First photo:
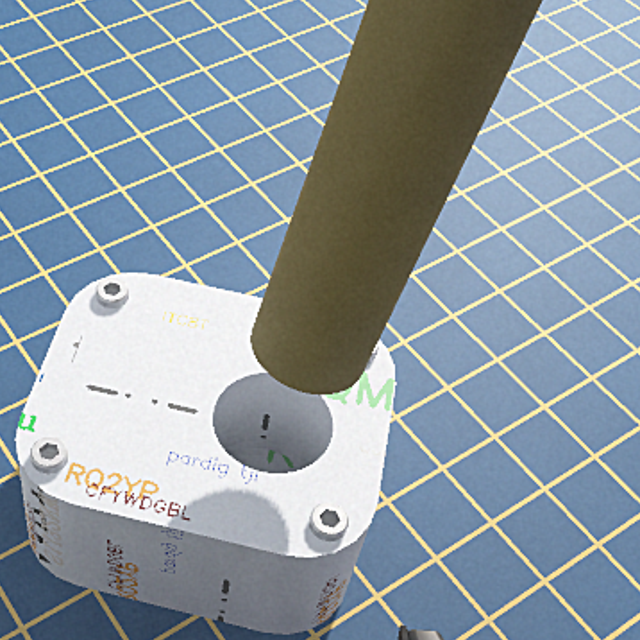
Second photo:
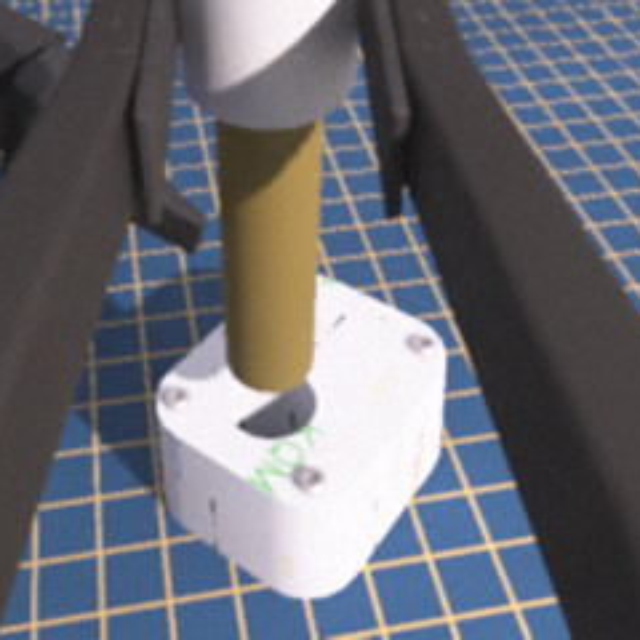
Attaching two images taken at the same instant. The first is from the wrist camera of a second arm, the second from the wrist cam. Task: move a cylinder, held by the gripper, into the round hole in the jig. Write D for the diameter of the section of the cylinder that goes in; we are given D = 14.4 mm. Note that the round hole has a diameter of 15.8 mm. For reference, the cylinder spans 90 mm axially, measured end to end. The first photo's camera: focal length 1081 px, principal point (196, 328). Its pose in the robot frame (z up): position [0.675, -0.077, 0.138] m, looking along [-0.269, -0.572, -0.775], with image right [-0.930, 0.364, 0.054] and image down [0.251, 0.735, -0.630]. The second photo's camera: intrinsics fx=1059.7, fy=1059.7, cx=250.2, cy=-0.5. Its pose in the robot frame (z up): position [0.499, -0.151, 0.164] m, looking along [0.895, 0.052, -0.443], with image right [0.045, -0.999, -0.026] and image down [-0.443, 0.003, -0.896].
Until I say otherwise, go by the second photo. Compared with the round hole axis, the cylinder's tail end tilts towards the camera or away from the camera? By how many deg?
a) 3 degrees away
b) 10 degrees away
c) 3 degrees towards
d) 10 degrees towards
d
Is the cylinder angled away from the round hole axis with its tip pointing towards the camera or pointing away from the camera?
Away
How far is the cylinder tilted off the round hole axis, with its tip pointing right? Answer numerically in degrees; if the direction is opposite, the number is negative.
-1
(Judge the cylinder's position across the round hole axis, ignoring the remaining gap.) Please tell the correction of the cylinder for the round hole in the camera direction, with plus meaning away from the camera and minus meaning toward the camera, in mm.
+3 mm
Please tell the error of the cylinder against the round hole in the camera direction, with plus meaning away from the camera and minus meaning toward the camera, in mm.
-3 mm
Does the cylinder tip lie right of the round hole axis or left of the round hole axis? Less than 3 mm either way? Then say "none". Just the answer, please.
none
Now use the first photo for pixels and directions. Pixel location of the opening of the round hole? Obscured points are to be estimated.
(272, 421)
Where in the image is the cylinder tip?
(308, 348)
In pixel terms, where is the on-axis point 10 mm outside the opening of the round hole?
(281, 375)
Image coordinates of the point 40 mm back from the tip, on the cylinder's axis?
(425, 68)
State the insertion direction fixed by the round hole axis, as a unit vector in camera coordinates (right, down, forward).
[-0.05, 0.63, 0.77]
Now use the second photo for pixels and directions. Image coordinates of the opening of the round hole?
(271, 401)
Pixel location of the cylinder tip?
(270, 354)
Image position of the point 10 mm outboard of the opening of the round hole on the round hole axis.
(270, 358)
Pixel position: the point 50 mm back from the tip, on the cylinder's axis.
(268, 126)
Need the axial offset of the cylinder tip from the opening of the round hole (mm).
14 mm
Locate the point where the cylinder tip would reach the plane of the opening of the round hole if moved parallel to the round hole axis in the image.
(271, 416)
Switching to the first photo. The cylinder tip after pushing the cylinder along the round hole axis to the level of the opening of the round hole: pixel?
(293, 414)
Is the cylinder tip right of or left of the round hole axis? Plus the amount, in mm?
Right, 2 mm
